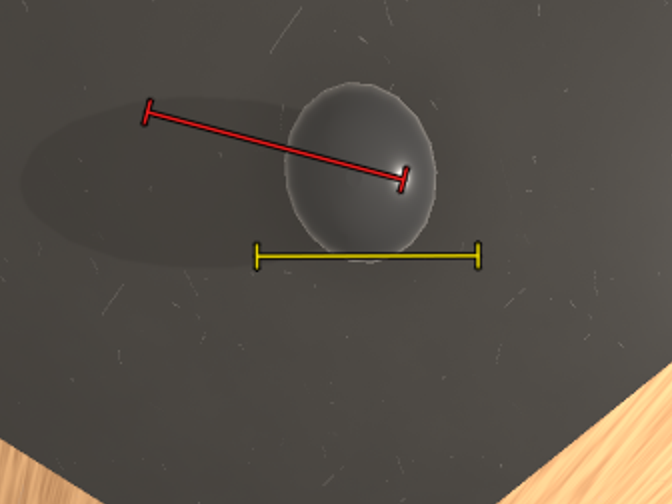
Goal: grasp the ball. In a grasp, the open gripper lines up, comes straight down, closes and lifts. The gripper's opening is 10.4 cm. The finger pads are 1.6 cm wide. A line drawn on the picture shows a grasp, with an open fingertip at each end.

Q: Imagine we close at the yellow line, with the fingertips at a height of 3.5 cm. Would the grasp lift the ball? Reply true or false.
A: false
